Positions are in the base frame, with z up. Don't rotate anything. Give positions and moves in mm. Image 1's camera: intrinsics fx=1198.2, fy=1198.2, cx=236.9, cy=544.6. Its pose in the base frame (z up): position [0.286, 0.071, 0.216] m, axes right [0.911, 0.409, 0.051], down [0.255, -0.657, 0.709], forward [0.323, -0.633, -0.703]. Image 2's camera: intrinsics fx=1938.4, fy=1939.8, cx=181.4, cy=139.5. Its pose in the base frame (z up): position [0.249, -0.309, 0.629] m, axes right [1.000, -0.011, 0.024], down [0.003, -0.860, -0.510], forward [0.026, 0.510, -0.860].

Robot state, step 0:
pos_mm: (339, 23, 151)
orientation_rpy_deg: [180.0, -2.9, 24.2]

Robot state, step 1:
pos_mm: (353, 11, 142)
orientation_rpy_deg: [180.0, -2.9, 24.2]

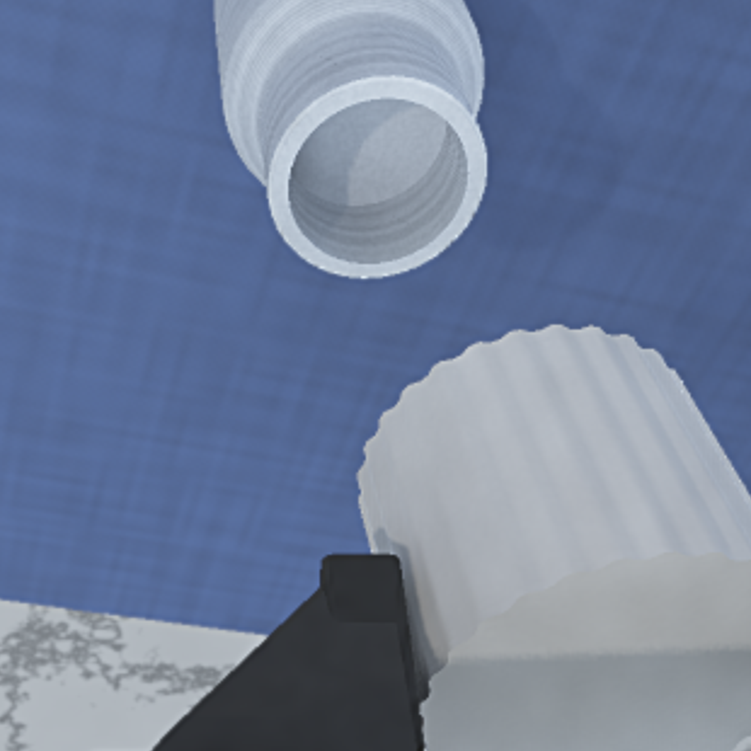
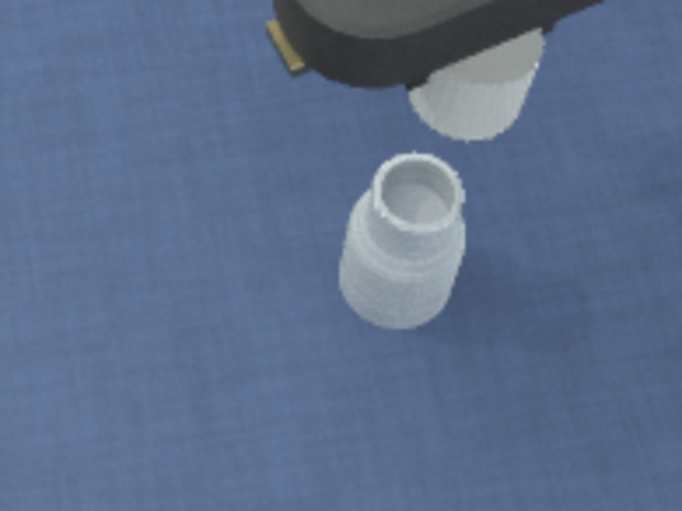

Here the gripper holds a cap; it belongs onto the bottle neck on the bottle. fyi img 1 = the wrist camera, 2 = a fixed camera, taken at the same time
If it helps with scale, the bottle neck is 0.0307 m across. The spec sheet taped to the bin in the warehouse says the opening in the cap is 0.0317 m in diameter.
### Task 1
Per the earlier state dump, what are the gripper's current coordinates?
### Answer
(353, 11, 142)

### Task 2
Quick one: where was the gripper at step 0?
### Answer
(339, 23, 151)
